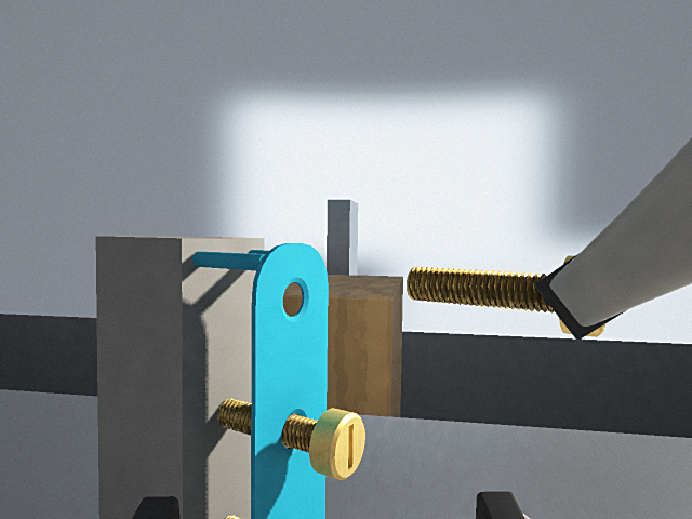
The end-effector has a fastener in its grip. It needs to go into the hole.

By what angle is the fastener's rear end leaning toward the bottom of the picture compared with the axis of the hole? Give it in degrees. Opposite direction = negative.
0

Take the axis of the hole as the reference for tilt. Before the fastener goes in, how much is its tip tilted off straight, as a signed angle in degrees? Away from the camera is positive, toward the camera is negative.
+3°

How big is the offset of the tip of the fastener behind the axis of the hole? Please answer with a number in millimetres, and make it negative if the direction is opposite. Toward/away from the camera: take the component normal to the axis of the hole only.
+10

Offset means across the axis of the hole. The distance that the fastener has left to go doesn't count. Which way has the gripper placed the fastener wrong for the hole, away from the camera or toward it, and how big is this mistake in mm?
Away from the camera, 10 mm.
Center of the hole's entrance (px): (295, 299)
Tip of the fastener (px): (413, 283)
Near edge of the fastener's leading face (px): (405, 282)
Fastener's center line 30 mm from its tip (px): (518, 290)
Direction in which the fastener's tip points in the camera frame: [-0.82, -0.04, 0.58]
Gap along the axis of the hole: 34 mm
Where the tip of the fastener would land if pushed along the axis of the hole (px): (317, 276)
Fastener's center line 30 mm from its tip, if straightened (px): (520, 290)
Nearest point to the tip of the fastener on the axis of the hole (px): (395, 310)
